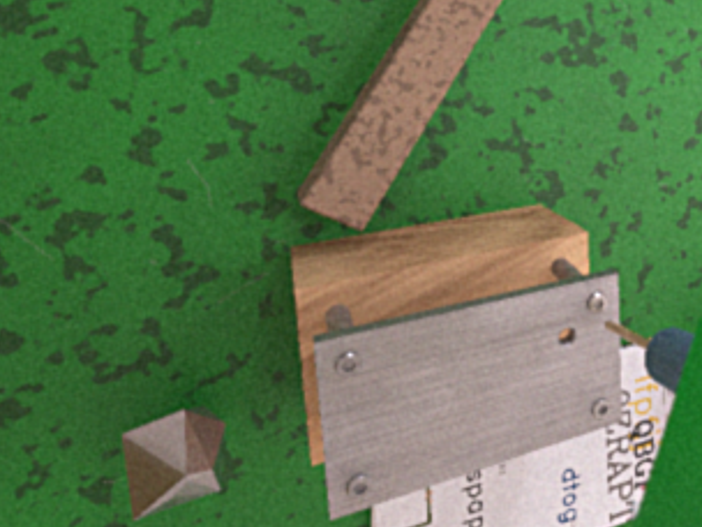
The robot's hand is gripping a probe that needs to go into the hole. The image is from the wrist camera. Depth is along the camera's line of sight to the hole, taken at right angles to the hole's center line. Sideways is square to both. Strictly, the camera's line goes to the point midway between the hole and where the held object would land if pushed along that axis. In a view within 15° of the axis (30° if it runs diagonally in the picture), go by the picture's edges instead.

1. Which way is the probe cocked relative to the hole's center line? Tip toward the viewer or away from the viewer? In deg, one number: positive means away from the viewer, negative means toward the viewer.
12.5
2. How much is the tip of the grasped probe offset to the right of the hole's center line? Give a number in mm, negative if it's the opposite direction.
8.0
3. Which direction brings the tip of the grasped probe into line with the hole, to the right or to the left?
Left
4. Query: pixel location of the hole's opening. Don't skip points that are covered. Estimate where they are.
[567, 337]
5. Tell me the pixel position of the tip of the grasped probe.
[604, 322]
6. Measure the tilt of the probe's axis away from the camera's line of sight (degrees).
21.4
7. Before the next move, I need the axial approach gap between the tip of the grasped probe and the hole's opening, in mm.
1.1
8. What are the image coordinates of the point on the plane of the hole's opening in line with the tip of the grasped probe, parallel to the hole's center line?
[603, 321]
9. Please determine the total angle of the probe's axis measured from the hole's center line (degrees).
13.6
